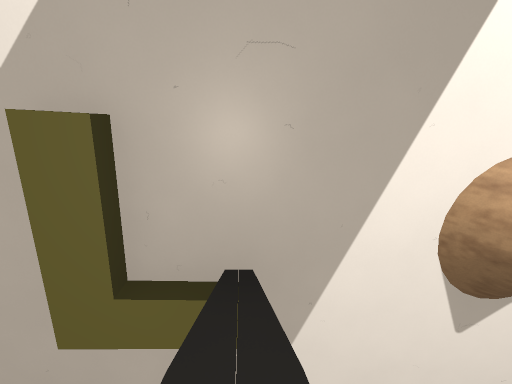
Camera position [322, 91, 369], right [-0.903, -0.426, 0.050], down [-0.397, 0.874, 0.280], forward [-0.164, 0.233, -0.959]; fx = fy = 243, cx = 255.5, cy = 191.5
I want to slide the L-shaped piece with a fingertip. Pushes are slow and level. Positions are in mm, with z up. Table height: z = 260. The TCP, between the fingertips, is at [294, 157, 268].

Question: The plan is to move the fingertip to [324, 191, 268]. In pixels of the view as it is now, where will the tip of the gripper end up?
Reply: [155, 310]

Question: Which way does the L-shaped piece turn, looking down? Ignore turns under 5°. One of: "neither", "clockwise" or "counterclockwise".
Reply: clockwise
